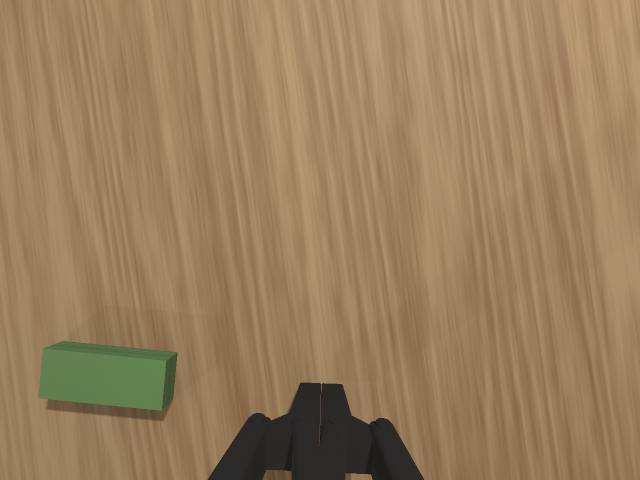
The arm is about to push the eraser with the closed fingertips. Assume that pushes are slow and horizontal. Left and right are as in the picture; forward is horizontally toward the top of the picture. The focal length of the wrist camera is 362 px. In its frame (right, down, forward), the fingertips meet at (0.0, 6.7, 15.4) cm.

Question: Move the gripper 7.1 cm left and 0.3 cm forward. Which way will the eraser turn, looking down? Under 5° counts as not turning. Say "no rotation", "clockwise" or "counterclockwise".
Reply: no rotation

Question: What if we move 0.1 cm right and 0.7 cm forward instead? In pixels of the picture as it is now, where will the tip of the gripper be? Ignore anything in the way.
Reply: (323, 379)

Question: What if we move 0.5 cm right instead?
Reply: (333, 396)

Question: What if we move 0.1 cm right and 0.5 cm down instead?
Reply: (323, 392)
